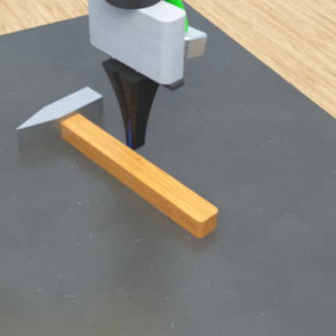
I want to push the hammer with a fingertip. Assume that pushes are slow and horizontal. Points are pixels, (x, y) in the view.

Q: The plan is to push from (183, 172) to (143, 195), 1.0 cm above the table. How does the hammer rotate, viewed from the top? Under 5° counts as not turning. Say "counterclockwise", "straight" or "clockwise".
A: clockwise
